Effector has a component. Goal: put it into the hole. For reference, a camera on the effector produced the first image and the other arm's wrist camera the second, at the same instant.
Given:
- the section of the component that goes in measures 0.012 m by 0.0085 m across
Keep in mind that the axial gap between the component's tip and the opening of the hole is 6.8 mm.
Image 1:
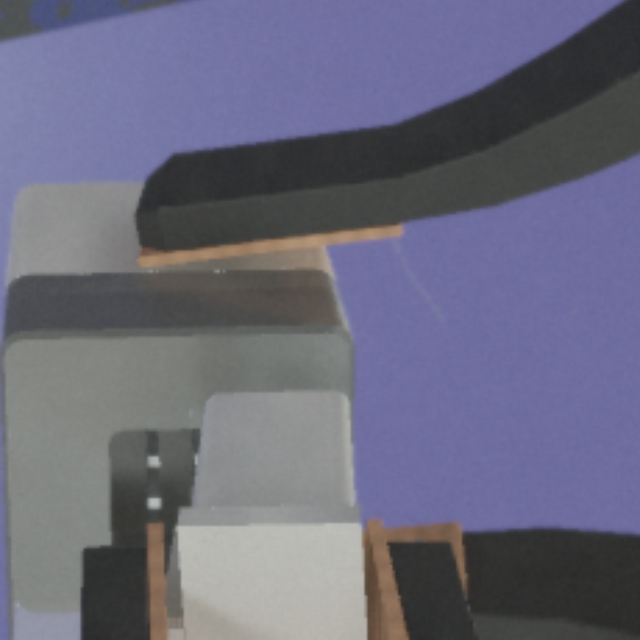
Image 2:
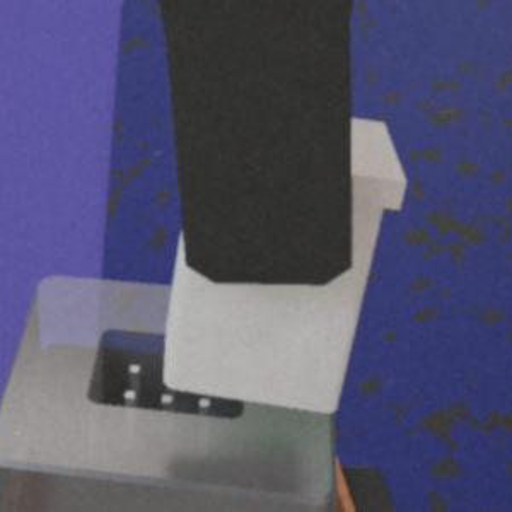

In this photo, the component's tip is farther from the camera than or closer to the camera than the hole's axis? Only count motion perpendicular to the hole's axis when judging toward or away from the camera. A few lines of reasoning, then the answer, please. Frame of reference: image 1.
Image 1: tip at [282, 485], hole at [178, 515]
Image 2: tip at [247, 366], hole at [168, 371]
Let g be the gap along the axis, d the offset away from image 1's camera, and s the offset to the right in image 1
s ≈ 6.6 mm
In image 1 it looks -1.2 mm out along the axis: 0.54 g + 0.84 d - 0.04 s = -1.2
In image 2 it looks 0.6 mm out along the axis: 0.73 g - 0.02 d - 0.68 s = 0.6
Solving: g = 6.8 mm, d = -5.5 mm
=> closer
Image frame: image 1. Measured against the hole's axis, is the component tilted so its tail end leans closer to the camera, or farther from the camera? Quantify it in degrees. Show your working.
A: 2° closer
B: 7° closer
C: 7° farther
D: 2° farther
If it were straight, the component would be seen about 32° from end-on
It's seen about 25° from end-on
Its tail end leans 32 - 25 = 7° closer to the camera, so its tip points farther from the camera
=> B
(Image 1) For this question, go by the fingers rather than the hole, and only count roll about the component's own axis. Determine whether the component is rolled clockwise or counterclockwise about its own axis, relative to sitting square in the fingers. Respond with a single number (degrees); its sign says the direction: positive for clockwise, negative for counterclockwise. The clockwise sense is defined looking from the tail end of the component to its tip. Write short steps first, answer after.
Across its tip, its midline runs from [211, 487] to [353, 484]
Square in the fingers, that would run from [211, 483] to [353, 488]
So it's rolled about 3° counterclockwise
=> -3
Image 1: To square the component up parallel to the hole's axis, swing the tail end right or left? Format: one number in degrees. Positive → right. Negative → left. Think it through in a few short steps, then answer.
Tip at [282, 485]
10 mm back along its center line: [279, 569]
If it were straight, that would be at [301, 588]
The difference has a component of 19.3 px left
At about 18.44 px/mm, that's 19.3 / 18.44 = 1.0 mm
Its tail end leans asin(1.0 / 10) = 6° that way, so its tip points right
=> +6
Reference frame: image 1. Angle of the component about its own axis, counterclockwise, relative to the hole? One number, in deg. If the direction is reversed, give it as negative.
+4
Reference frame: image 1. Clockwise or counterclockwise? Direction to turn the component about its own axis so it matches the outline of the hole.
clockwise
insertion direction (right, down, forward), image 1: [-0.01, -0.24, 0.97]
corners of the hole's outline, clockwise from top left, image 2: [102, 328], [247, 342], [243, 420], [85, 402]
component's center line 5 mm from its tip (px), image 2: [258, 307]
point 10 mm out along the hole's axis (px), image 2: [169, 272]
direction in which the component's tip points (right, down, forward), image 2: [-0.10, 0.93, 0.36]
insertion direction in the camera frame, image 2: [0.03, 0.89, 0.45]
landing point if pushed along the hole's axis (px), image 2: [243, 435]
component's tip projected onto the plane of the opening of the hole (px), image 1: [270, 426]
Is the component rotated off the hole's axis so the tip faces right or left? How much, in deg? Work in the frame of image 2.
7° left
